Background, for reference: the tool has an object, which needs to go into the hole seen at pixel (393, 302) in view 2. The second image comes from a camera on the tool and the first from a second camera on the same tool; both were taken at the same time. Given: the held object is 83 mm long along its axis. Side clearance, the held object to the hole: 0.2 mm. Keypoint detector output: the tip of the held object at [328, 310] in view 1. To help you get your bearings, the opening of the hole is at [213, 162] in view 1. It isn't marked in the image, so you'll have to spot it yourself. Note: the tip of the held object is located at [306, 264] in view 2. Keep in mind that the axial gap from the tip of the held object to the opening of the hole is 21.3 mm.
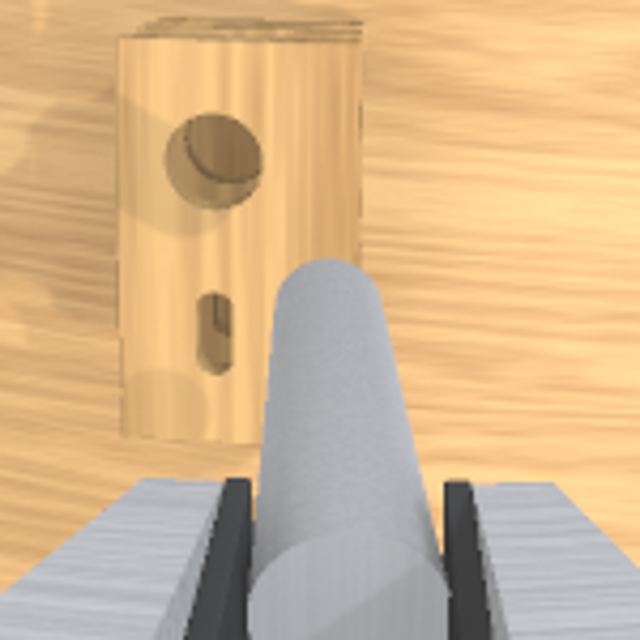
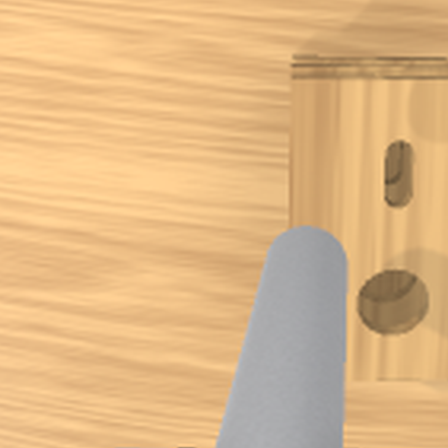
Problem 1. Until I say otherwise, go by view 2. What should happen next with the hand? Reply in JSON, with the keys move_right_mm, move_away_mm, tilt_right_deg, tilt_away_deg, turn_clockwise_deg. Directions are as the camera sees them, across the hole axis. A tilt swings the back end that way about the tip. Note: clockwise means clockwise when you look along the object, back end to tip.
{"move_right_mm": 15.5, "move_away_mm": 19.8, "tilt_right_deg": 4, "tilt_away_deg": -1, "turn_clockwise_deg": 0}
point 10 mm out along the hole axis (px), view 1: [203, 175]
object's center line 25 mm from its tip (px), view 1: [332, 368]
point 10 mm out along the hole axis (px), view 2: [398, 321]
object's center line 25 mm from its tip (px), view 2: [298, 321]
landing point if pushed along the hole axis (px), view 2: [305, 229]
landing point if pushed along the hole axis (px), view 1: [334, 267]

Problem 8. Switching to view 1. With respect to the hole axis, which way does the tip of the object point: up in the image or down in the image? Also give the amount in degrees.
2° down

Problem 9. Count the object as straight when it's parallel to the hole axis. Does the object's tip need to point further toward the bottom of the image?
No

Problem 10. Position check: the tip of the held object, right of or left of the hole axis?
right
